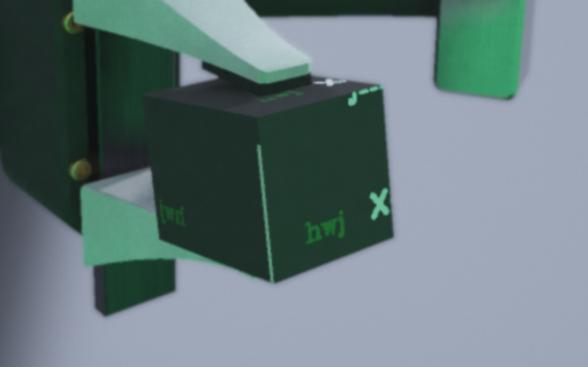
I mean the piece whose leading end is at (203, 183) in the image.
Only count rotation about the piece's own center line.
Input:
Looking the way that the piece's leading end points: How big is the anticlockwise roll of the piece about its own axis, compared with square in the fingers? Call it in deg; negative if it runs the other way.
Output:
-11

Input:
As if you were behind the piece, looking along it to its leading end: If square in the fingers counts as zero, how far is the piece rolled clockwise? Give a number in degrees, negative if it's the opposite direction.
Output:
+11

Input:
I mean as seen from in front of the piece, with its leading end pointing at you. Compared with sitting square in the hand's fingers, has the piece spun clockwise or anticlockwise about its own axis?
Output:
Anticlockwise
